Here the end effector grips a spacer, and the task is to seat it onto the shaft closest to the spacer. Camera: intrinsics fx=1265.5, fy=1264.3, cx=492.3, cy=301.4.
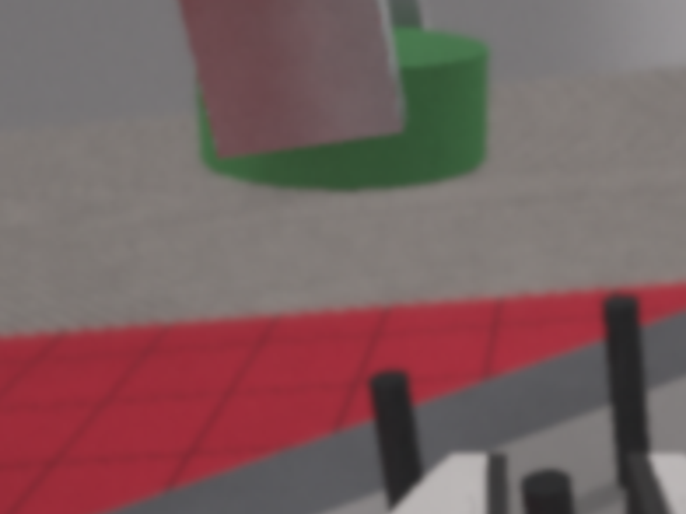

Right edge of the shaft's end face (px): [409, 374]
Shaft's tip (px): [388, 377]
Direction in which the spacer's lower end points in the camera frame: [-0.02, 0.94, 0.34]

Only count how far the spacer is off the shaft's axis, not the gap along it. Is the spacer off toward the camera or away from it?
toward

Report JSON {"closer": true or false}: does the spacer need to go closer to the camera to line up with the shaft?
{"closer": false}
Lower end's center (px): [345, 155]

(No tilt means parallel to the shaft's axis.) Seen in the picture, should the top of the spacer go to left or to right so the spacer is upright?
left

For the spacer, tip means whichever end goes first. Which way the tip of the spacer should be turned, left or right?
It should be turned to the right.
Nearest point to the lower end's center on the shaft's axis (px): [351, 142]
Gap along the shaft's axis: 35.2 mm
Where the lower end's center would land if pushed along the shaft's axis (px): [383, 398]
